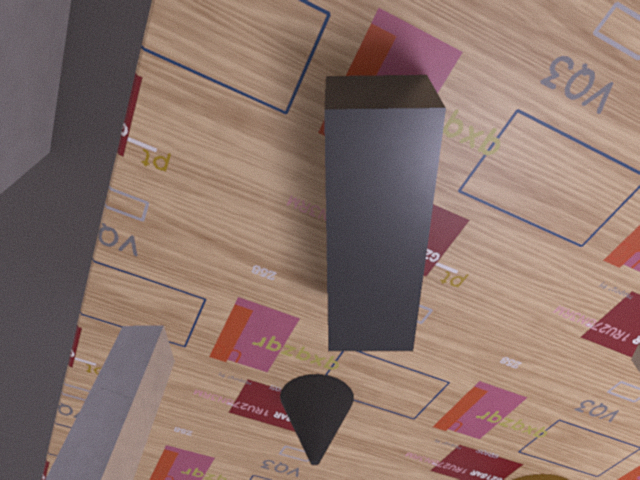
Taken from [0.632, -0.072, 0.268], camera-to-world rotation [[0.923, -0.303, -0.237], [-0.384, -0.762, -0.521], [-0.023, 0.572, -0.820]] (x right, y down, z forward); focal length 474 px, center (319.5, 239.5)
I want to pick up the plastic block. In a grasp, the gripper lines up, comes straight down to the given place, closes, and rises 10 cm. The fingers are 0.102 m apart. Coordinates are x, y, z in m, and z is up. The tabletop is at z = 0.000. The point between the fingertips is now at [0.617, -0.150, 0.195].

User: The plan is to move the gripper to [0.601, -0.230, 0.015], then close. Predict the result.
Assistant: It's held firmly, and lifts cleanly.

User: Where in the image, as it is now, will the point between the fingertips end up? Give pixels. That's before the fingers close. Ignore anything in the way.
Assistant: [379, 214]

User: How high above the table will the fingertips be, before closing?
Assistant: 0.015 m

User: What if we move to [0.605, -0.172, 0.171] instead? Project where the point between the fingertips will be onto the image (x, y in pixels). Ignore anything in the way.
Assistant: [373, 338]

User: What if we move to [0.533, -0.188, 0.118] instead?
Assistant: [220, 313]
